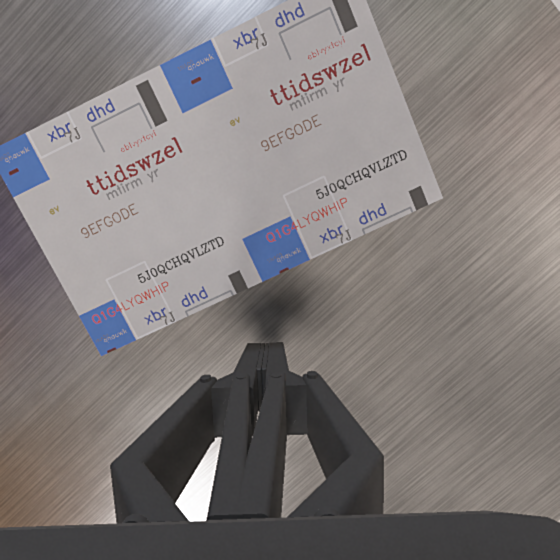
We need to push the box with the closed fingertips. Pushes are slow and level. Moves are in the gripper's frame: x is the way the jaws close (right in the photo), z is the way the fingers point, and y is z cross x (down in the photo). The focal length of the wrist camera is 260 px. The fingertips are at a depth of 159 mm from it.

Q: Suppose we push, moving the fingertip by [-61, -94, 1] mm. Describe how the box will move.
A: It slides, and turns clockwise by about 35° (seen from above).

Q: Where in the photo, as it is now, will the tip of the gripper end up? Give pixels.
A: [153, 205]

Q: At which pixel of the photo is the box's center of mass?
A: [230, 190]

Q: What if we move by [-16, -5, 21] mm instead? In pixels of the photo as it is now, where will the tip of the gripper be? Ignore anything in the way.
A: [243, 340]

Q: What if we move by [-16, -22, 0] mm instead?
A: [237, 325]
